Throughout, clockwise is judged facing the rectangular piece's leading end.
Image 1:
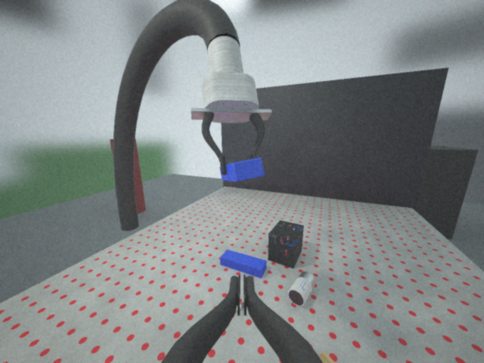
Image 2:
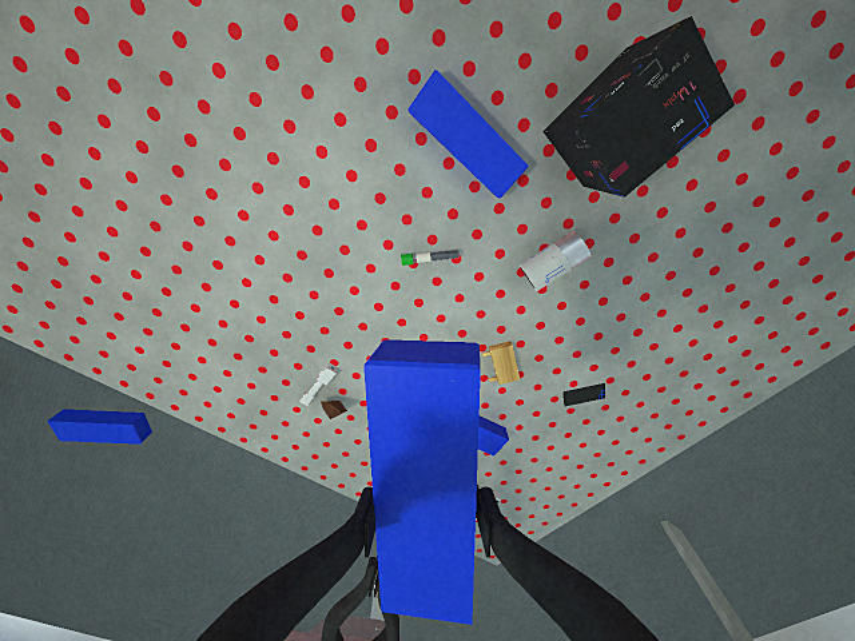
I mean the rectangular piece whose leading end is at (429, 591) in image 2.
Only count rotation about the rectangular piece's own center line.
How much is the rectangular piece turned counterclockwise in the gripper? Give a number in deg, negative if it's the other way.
+8
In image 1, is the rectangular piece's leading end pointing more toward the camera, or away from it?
Toward
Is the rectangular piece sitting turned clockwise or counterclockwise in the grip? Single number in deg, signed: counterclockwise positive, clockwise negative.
+8
